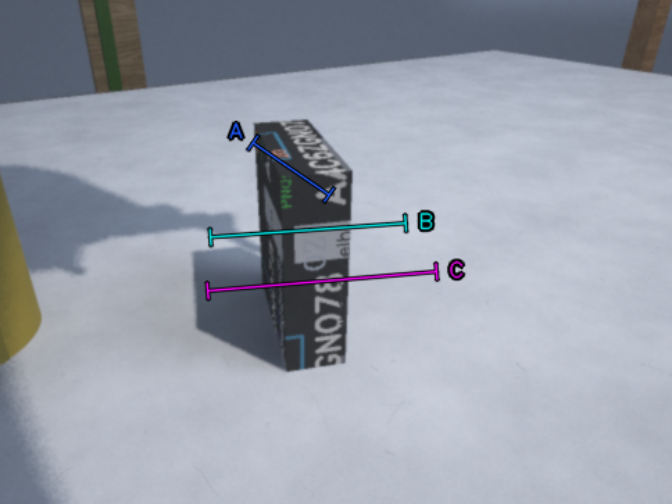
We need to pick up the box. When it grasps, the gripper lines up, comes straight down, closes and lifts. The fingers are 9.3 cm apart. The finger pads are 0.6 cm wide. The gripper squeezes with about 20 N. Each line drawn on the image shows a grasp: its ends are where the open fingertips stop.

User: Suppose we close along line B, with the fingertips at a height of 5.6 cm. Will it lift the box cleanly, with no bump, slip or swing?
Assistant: Yes
